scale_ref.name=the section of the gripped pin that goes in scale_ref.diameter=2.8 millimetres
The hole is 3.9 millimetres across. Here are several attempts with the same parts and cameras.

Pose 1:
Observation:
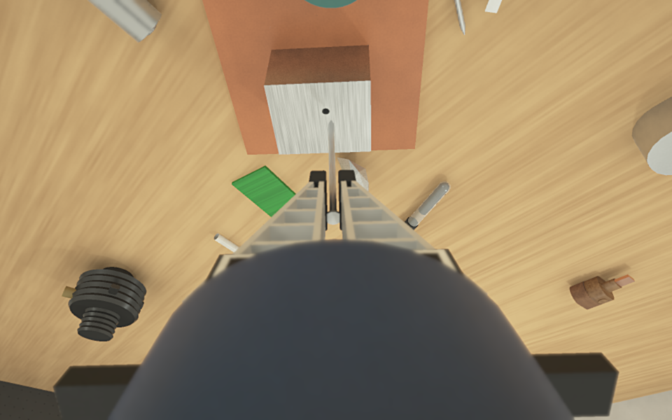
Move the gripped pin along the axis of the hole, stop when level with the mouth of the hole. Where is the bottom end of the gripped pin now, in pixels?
(331, 112)

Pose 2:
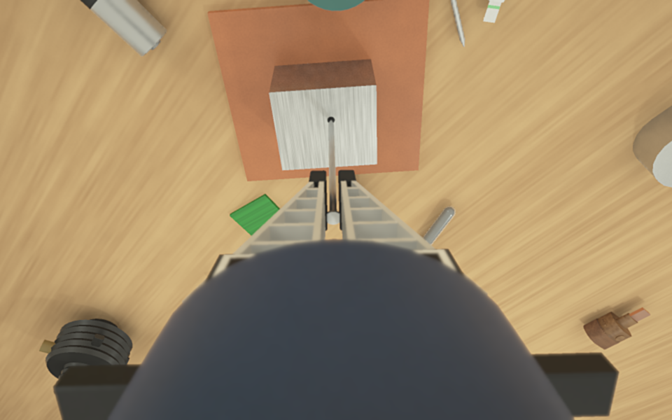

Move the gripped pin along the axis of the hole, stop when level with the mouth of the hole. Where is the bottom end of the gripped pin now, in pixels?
(331, 120)

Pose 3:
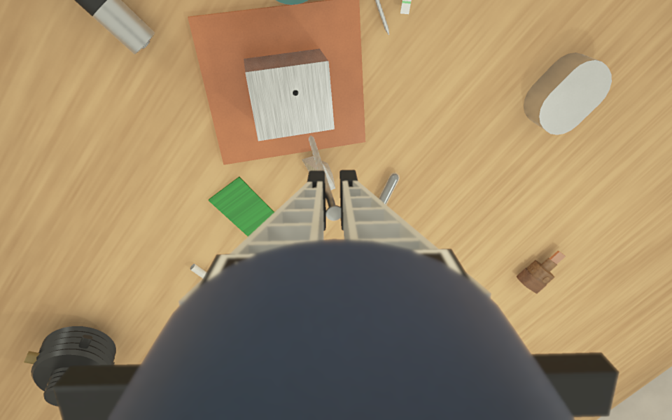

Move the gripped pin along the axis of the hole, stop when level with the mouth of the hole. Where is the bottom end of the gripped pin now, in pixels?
(293, 93)

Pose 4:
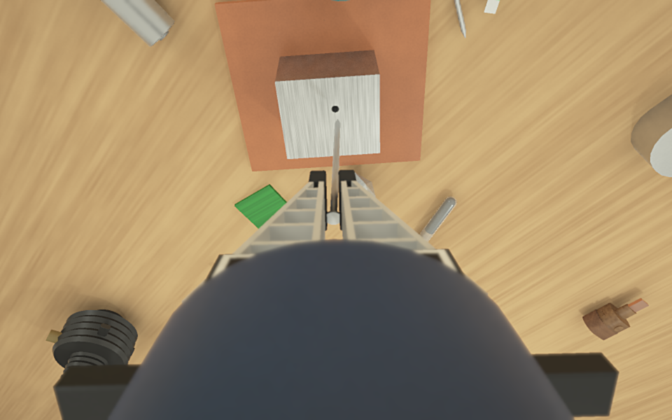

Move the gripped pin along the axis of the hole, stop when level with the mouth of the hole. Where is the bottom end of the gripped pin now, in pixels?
(337, 111)
